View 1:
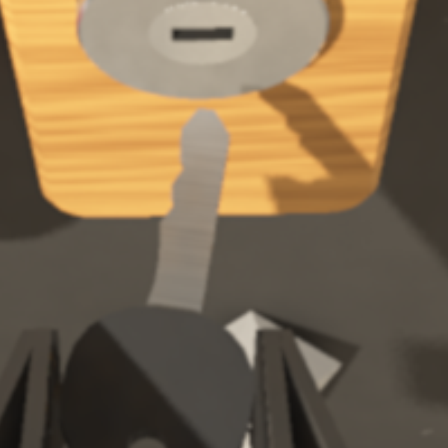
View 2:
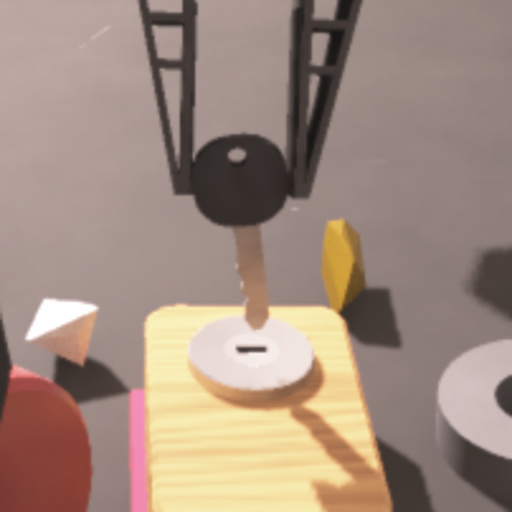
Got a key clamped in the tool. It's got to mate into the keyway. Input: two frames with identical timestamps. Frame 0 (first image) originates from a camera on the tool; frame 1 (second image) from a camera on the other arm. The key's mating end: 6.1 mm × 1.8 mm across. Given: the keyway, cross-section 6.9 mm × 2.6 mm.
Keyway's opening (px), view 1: [202, 34]
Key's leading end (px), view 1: [206, 114]
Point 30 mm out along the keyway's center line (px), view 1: [205, 277]
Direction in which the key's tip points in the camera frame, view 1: [0.16, -0.89, 0.42]
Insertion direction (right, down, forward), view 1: [0.00, -0.93, 0.37]
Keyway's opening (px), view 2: [251, 349]
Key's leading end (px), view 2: [256, 327]
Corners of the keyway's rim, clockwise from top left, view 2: [235, 346], [266, 346], [267, 353], [236, 353]
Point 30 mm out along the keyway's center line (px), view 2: [260, 233]
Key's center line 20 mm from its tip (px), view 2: [247, 246]
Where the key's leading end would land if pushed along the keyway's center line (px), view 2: [254, 358]
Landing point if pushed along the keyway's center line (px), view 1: [205, 51]
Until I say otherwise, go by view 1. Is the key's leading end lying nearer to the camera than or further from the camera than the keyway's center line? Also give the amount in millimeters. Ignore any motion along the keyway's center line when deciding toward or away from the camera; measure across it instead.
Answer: 3 mm further
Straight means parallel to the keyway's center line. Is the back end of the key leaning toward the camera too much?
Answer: Yes
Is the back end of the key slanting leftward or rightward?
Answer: It slants leftward.
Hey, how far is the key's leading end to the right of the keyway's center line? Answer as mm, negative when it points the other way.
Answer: 0
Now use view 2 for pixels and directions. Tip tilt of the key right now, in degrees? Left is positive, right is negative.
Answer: -9°
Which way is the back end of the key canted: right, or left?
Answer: It's canted left.
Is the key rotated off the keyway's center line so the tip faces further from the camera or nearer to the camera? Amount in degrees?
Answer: 2° nearer
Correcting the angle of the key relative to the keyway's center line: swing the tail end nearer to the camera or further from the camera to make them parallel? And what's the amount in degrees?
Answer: 2° nearer
